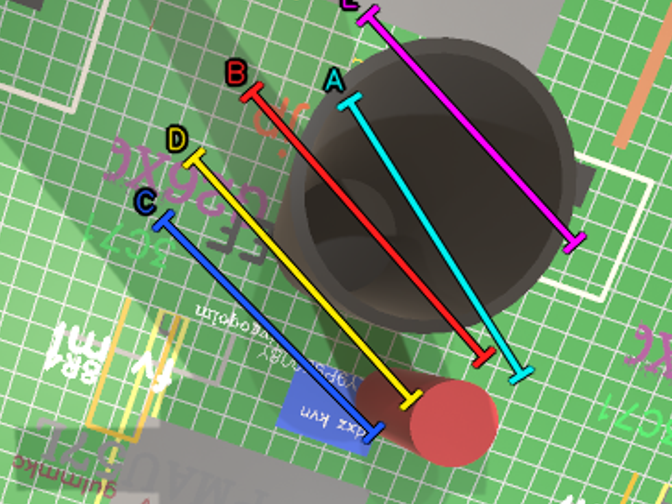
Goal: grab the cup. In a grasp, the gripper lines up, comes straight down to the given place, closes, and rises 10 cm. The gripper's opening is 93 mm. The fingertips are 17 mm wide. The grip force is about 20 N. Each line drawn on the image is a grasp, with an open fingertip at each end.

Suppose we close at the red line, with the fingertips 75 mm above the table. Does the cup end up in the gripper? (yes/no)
yes
